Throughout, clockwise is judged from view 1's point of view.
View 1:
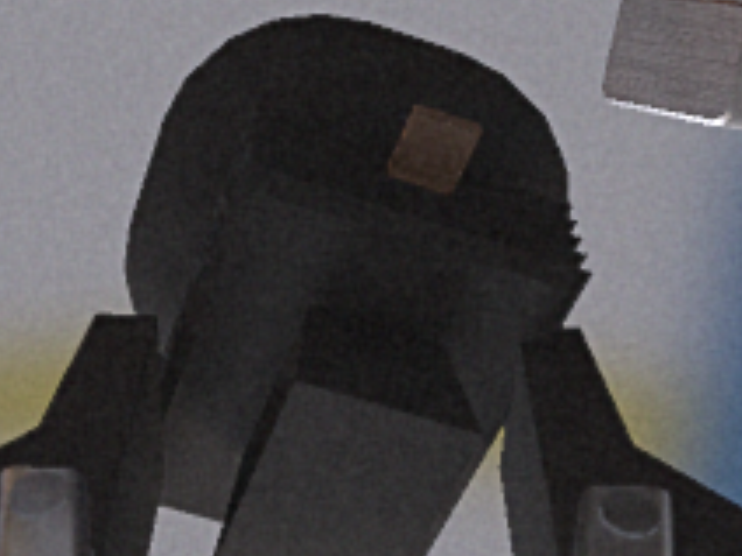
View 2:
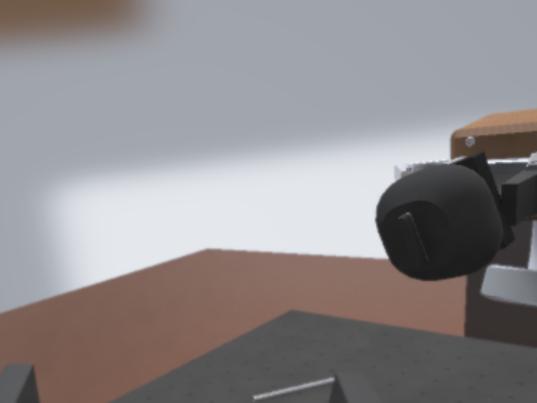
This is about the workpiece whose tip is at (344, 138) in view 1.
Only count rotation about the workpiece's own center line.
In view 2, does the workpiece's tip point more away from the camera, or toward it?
Toward

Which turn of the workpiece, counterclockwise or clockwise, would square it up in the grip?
Counterclockwise

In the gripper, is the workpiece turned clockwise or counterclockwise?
Clockwise
